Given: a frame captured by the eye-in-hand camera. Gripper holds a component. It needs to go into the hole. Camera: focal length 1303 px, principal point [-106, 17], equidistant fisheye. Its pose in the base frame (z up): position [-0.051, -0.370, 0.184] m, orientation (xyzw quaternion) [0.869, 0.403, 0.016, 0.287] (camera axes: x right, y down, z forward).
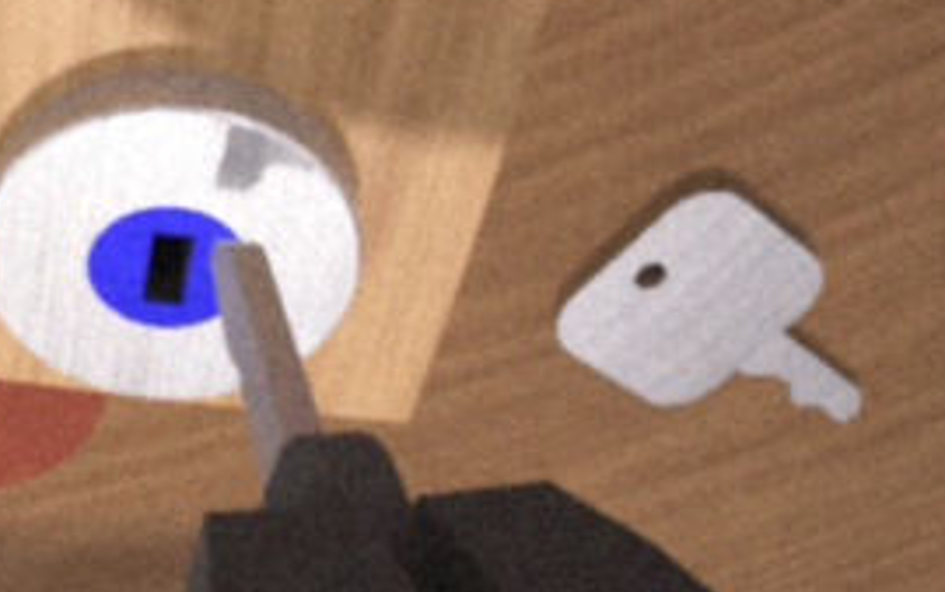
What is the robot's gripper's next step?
Swing the component's rear end 12° left, pivoting on its tip. Shift the component 0.0043 m left and 0.0062 m away from the camera. Then push it straight in.
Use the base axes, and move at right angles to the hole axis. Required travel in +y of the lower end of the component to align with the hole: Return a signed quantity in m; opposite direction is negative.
-0.0072
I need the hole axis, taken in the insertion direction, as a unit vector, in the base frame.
[0.00, 0.00, -1.00]
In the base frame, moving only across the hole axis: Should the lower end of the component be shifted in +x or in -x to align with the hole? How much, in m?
0.0024 m +x
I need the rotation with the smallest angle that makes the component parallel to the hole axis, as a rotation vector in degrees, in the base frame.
[9, -8, 0]
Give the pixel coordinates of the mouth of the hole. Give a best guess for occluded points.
[168, 269]
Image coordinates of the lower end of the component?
[229, 250]
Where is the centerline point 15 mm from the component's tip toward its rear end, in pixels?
[277, 415]
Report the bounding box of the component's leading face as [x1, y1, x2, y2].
[210, 239, 248, 261]
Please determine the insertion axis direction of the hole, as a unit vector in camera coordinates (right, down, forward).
[0.20, -0.51, 0.83]
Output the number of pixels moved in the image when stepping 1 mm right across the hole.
13.5
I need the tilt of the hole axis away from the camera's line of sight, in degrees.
42
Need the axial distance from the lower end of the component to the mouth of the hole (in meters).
0.0049
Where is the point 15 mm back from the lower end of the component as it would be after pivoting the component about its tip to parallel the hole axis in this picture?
[226, 415]
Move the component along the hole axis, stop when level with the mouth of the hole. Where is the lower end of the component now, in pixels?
[229, 204]
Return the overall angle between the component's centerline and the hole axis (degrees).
12
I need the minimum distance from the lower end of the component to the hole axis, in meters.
0.0076
